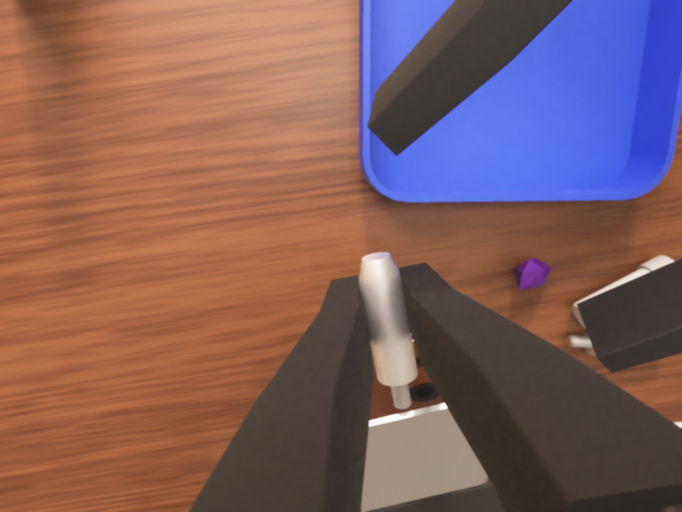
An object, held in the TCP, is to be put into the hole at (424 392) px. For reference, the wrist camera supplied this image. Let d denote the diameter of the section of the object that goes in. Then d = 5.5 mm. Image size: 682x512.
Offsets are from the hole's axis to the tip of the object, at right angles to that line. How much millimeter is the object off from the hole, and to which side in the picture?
7.8 mm to the left

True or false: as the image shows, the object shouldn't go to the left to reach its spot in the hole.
True

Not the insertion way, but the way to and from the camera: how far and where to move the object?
9.5 mm farther from the camera

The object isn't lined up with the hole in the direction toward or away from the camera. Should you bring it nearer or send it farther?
Farther

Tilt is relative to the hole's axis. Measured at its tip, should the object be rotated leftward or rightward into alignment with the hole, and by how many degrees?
Rightward, 2°

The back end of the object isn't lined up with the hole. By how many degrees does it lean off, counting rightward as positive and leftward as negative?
+2°

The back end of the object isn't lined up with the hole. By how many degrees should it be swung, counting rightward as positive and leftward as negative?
-2°
